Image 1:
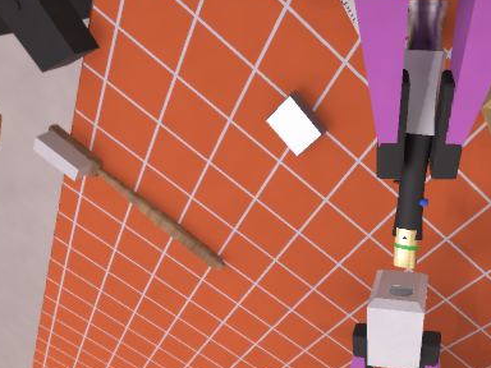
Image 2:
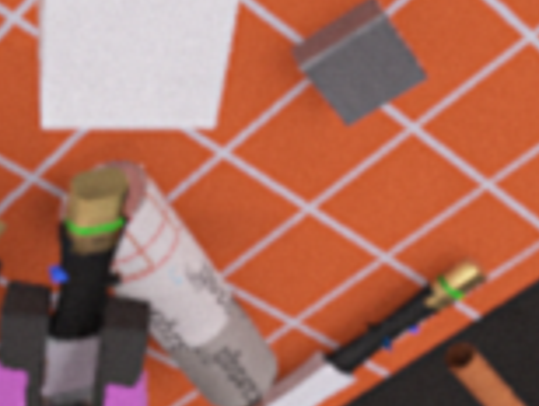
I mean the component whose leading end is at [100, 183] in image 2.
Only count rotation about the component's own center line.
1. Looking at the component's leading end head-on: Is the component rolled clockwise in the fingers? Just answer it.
No
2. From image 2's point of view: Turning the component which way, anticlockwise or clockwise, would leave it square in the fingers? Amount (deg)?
22.6° clockwise
